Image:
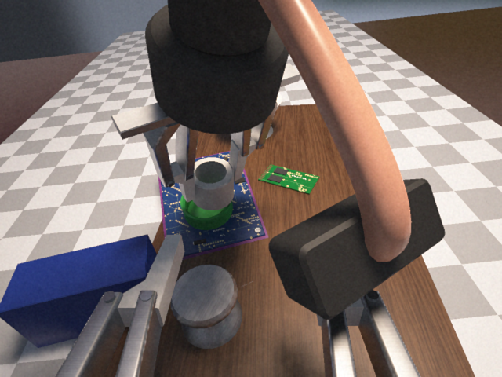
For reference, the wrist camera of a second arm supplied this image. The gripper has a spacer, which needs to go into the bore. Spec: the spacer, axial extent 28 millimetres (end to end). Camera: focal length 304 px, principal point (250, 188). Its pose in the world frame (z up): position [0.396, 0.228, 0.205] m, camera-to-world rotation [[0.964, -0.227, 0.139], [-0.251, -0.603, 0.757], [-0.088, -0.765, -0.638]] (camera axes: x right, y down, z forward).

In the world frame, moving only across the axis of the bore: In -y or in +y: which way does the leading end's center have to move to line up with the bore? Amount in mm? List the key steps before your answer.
Move right ≈ -7.1 mm, along [1.00, 0.00, 0.00]
Move away from the camera ≈ -1.8 mm, along [0.00, 0.98, 0.19]
y: -7.1 × 0.0 + -1.8 × 0.98 = -1.8 mm
=> 1.8 mm -y
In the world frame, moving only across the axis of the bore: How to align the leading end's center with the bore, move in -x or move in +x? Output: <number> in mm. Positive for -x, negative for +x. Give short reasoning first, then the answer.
Move right ≈ -7.1 mm, along [1.00, 0.00, 0.00]
Move away from the camera ≈ -1.8 mm, along [0.00, 0.98, 0.19]
x: -7.1 × 1.0 + -1.8 × 0.0 = -7.1 mm
=> 7.1
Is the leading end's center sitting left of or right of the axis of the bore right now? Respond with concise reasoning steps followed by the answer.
Leading end at (212, 193), bore at (205, 198)
Gap along the axis ≈ 2.7 mm
Pushed straight in, it lands at (213, 195)
Its miss has a component of 7.9 px right
Scale that way ≈ 1.11 px/mm
Offset = 7.9 / 1.11 = 7.1 mm
=> right
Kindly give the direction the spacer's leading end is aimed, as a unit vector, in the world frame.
[-0.08, 0.17, -0.98]
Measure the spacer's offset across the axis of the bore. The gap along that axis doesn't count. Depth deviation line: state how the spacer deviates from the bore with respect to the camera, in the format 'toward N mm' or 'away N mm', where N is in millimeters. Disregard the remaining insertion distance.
away 1.8 mm
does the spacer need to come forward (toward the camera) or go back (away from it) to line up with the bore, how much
forward, 1.8 mm
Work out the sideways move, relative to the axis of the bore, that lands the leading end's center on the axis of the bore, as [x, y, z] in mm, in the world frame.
[-7.1, -1.7, -0.3]
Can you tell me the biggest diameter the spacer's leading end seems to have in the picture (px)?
42
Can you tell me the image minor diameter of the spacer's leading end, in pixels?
32
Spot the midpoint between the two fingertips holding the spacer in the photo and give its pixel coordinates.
(211, 184)
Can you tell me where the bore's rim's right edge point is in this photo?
(226, 194)
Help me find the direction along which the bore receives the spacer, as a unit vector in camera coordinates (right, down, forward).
[0.04, 0.63, 0.77]
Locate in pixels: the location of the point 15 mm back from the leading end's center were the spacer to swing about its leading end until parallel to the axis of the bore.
(210, 183)
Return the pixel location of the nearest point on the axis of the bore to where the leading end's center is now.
(205, 197)
